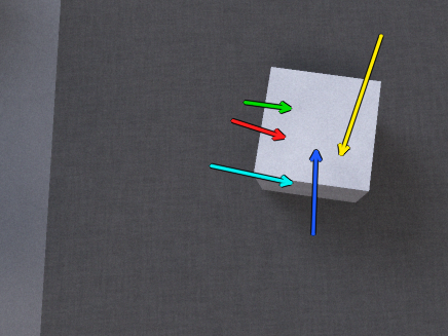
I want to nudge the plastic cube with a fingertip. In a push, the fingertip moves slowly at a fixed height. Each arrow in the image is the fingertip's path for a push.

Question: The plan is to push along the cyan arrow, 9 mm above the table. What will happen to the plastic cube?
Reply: It slides, and turns counterclockwise by about 25° (seen from above).
